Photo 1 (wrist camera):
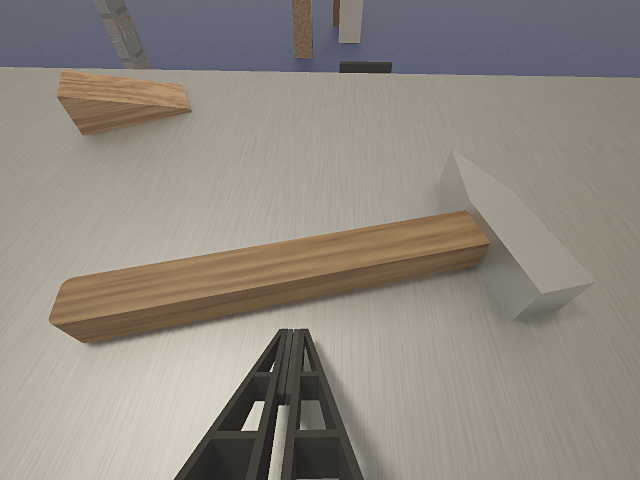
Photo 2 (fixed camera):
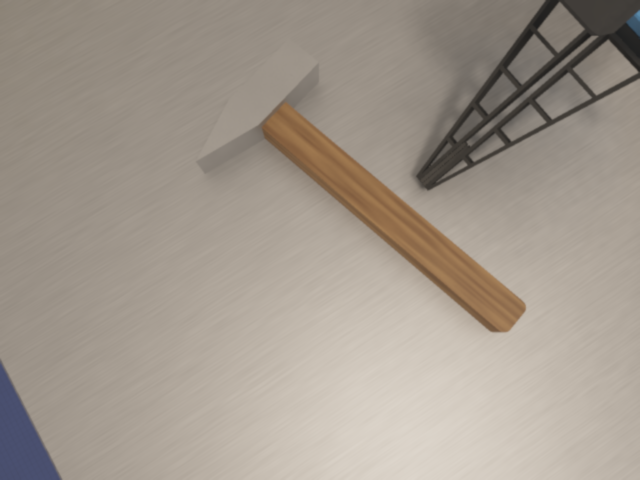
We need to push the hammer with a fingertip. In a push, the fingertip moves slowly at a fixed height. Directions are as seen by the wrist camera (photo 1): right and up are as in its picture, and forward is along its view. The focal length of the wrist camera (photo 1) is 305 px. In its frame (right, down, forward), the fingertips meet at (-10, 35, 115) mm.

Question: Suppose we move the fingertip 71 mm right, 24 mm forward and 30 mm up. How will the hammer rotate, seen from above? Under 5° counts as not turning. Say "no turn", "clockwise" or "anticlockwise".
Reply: clockwise
